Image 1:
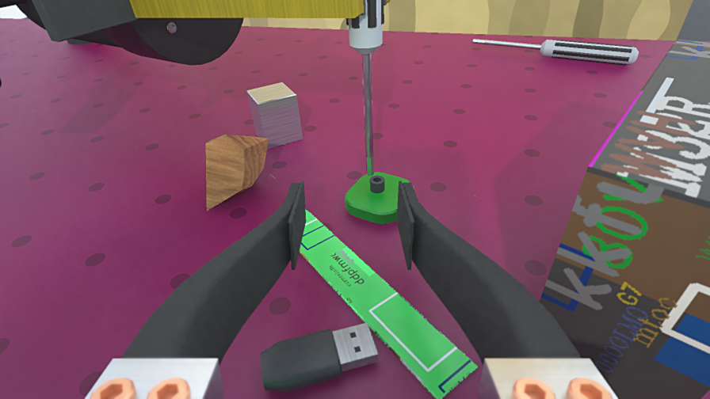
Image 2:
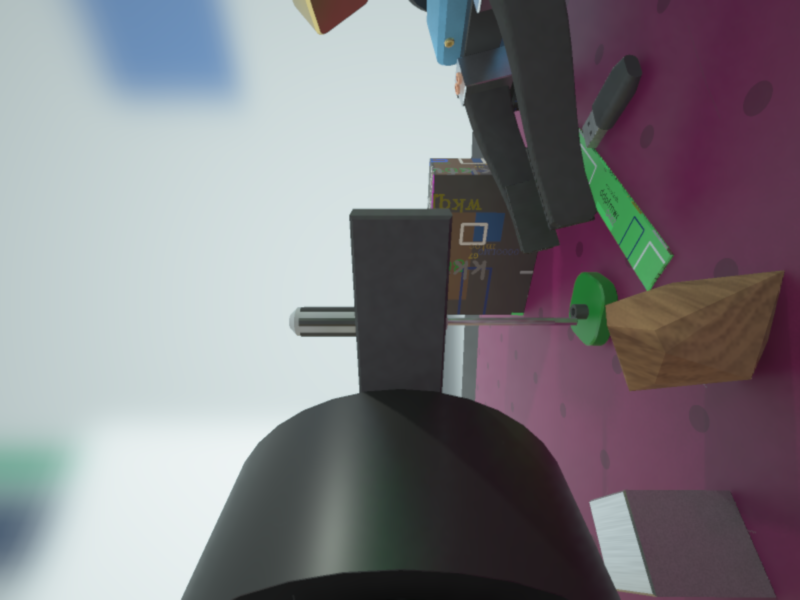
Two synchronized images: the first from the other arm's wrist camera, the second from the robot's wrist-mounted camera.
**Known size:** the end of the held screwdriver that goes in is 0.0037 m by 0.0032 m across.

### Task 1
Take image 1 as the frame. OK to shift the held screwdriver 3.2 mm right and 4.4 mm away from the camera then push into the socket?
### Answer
No. That move goes the wrong way. Roll the held screwdriver 16 degrees clockwise, as seen from its rear end. Shift the held screwdriver 3.2 mm right and 4.4 mm towards the camera. Then push it straight in.
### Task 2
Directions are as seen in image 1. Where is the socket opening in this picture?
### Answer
(377, 179)
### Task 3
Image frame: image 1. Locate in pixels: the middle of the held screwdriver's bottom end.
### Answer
(370, 174)
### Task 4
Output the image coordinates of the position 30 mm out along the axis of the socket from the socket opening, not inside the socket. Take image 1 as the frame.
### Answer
(376, 119)
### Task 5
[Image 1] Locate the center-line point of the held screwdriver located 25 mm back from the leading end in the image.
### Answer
(368, 125)
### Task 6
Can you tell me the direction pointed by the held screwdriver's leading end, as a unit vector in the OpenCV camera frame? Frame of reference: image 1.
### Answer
[0.06, 0.79, 0.61]
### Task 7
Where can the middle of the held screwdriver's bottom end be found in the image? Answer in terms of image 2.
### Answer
(576, 321)
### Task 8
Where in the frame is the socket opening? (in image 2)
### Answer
(573, 311)
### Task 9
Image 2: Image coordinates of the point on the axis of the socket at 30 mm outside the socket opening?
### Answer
(505, 311)
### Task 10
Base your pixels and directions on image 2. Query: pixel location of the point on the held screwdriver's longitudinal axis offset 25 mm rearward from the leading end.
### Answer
(518, 321)
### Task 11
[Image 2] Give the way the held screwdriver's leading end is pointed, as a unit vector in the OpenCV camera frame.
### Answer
[1.00, 0.00, 0.00]
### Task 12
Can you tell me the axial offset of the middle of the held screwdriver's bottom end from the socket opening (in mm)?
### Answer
0.2
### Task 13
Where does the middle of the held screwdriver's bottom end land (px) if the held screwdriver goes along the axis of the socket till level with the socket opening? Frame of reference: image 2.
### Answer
(576, 321)
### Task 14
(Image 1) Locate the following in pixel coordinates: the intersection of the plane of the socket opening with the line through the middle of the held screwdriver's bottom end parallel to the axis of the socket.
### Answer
(370, 174)
